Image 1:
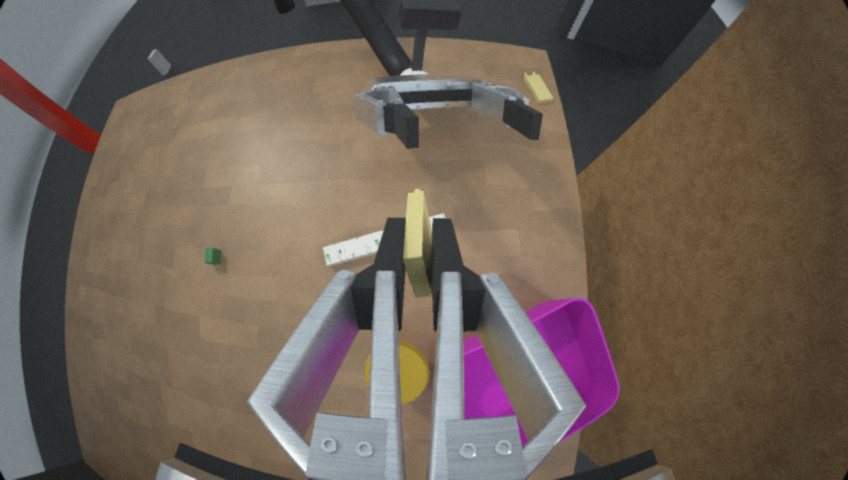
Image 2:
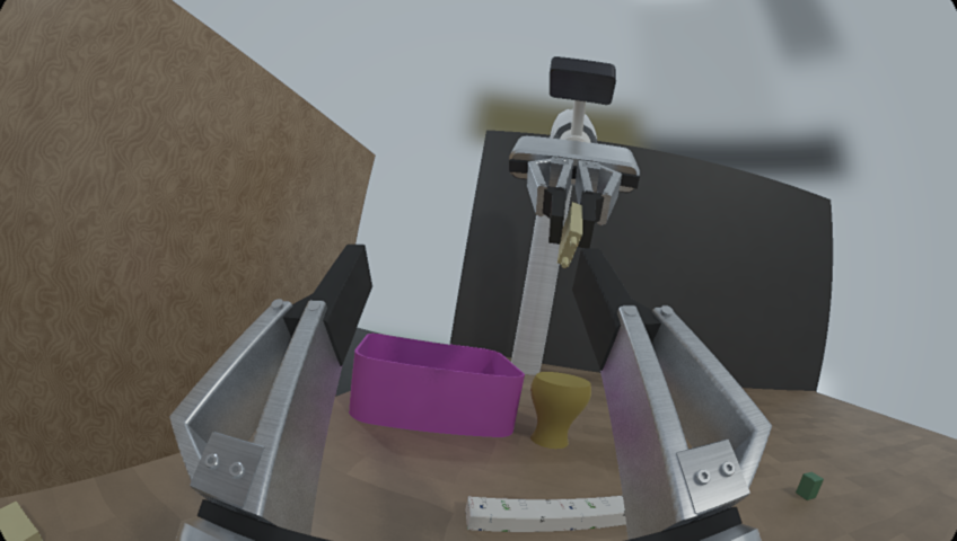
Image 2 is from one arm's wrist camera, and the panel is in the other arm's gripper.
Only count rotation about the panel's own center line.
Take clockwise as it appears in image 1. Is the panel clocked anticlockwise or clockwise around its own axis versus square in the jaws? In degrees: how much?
12 degrees anticlockwise
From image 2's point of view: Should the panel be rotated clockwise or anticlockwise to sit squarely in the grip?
anticlockwise
